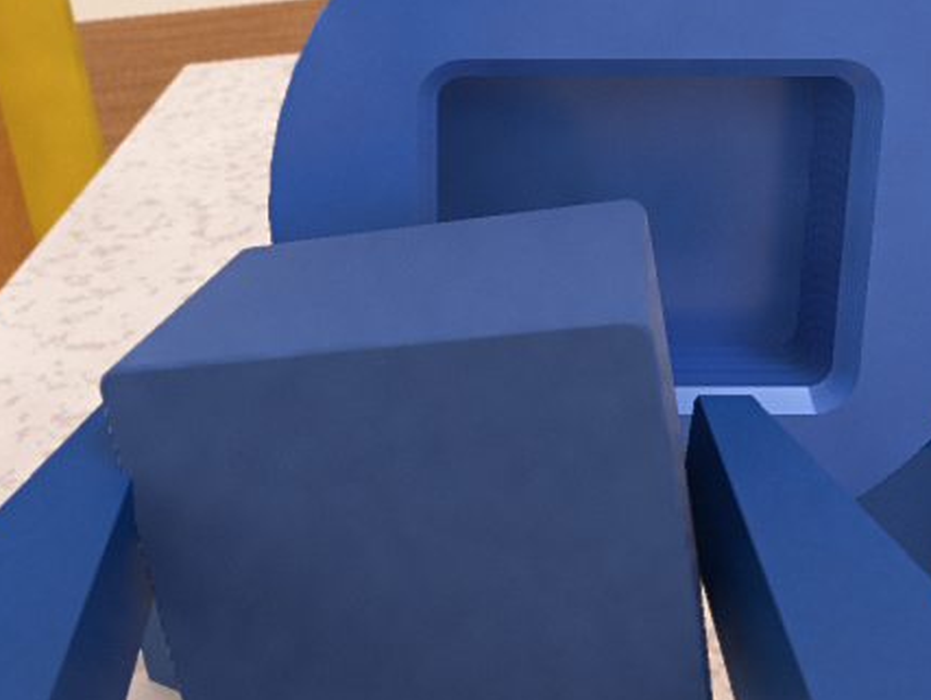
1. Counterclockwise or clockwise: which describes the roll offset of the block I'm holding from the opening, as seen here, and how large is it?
Counterclockwise, 11°.
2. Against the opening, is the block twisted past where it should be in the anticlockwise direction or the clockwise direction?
anticlockwise
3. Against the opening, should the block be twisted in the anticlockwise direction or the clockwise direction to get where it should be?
clockwise
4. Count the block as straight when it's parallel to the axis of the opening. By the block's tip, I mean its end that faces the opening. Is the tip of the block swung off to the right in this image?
Yes.
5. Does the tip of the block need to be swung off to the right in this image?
No.
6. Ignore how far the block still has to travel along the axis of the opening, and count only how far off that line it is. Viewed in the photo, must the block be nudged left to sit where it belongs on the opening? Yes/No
No
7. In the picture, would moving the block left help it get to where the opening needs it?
No
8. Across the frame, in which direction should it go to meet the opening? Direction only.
right
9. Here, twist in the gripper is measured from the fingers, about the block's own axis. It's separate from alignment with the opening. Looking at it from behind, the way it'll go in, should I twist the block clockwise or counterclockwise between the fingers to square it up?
clockwise
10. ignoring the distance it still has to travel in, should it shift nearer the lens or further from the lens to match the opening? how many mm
nearer the lens, 5.4 mm
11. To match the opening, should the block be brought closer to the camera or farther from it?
Closer
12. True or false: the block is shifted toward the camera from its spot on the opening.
False
